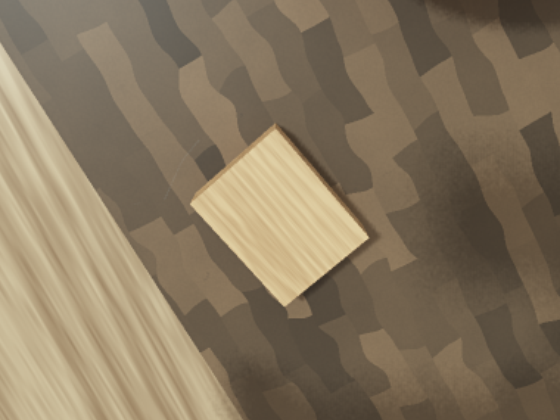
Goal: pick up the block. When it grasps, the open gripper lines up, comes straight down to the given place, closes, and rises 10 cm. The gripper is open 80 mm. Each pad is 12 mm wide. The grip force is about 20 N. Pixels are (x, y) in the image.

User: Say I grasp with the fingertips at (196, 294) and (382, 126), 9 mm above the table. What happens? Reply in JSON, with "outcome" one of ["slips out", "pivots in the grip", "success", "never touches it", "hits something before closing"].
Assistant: {"outcome": "success"}
